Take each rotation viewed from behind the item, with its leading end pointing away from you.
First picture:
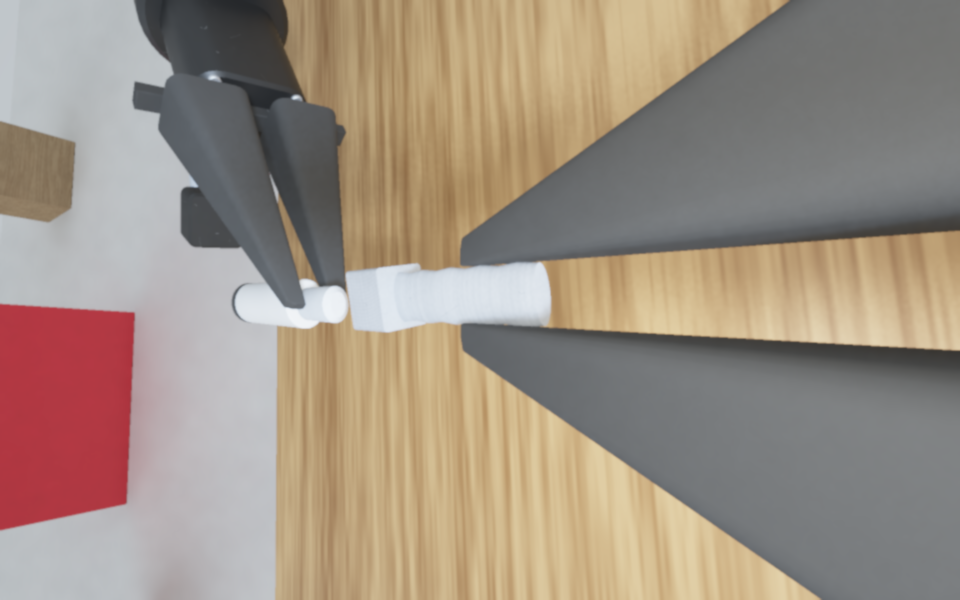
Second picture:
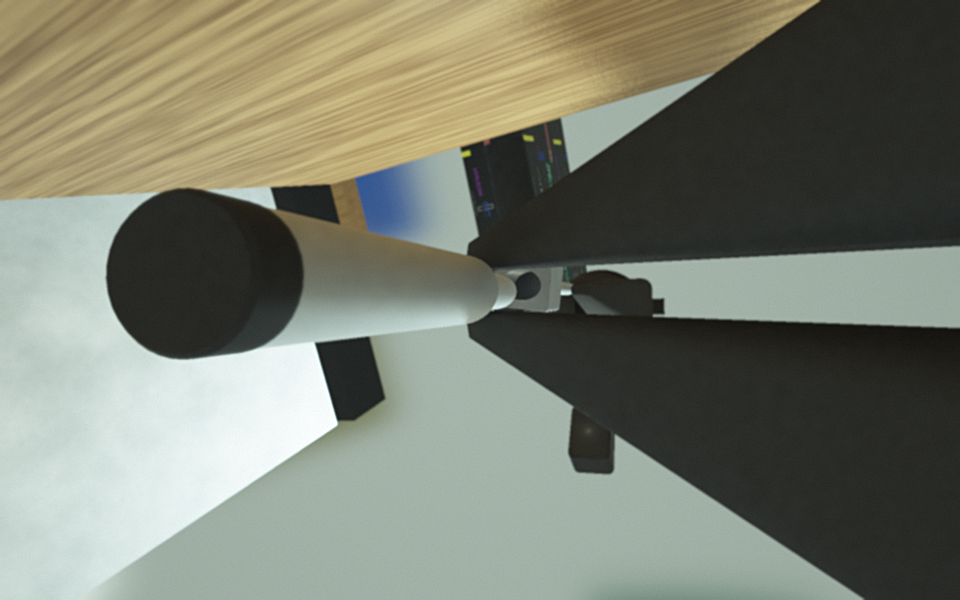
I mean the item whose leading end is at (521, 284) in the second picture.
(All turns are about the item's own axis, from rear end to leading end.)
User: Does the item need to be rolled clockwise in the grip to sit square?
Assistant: yes
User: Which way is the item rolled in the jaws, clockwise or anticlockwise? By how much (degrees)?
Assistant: anticlockwise, 8°
